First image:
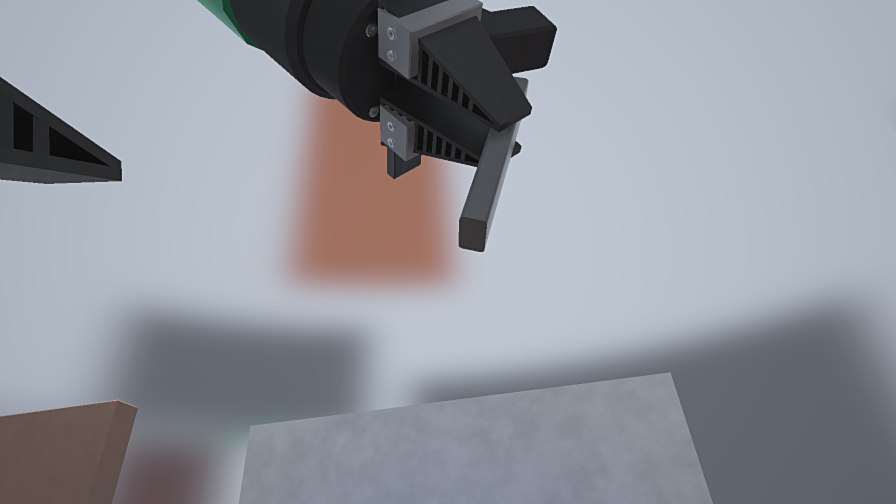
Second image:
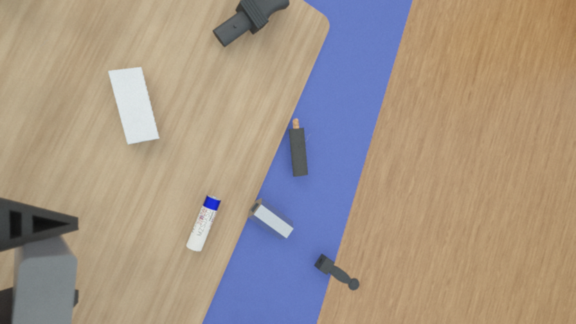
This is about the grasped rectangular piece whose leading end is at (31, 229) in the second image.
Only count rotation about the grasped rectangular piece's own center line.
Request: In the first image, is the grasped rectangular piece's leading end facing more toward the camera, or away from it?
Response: toward

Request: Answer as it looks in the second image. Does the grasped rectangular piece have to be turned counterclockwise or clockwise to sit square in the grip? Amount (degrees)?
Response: counterclockwise, 5.3°

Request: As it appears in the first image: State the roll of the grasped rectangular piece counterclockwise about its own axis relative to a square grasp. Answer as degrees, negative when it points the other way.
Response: 5.3
